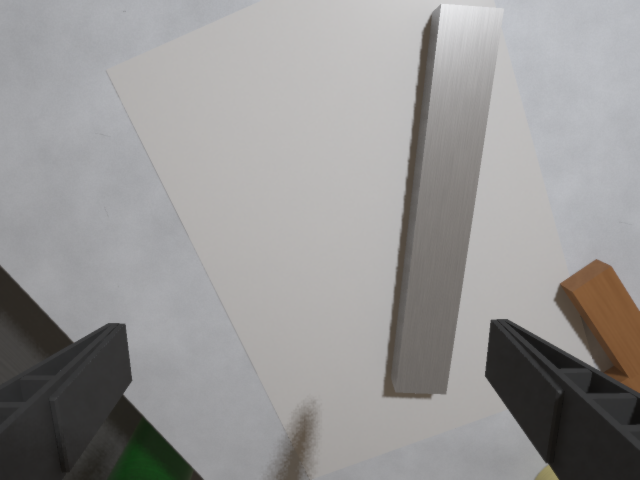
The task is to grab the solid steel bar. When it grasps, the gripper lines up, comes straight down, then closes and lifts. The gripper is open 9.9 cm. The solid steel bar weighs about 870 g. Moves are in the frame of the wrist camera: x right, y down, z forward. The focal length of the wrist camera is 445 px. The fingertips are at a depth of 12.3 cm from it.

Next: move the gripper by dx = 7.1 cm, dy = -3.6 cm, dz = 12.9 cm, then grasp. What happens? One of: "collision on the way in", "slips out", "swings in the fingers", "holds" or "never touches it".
holds
